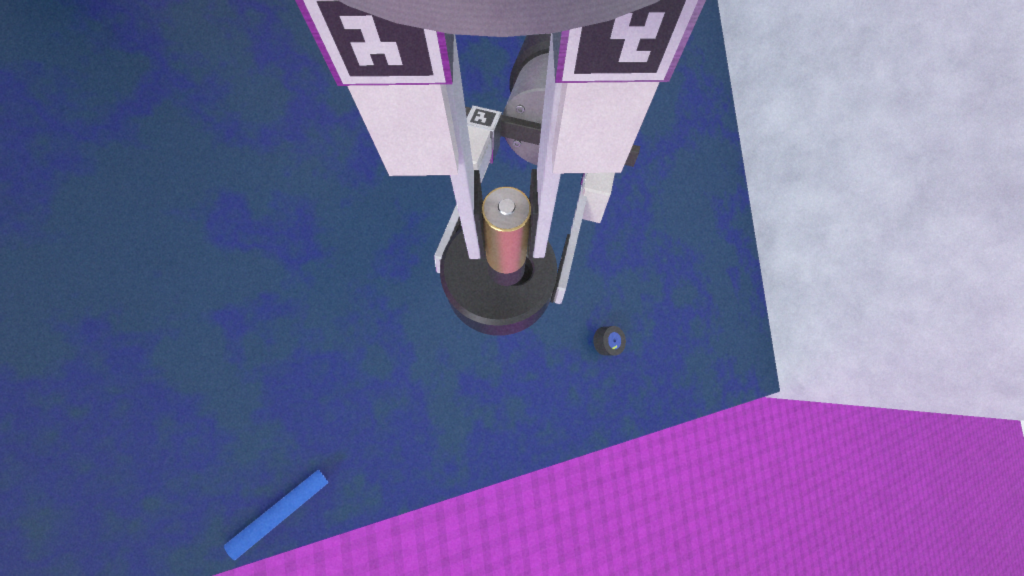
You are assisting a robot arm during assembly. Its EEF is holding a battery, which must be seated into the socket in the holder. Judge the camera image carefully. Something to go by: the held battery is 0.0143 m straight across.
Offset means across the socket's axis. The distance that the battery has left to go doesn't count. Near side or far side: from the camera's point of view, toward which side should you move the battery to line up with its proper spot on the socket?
Far side

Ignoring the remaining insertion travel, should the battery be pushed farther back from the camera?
Yes.

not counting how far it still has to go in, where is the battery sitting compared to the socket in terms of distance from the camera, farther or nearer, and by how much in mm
nearer, 8.2 mm

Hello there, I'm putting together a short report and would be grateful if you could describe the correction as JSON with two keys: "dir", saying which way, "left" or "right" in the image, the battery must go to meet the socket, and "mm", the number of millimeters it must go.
{"dir": "right", "mm": 4.1}

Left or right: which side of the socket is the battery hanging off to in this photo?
left

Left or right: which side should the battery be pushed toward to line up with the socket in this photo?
right
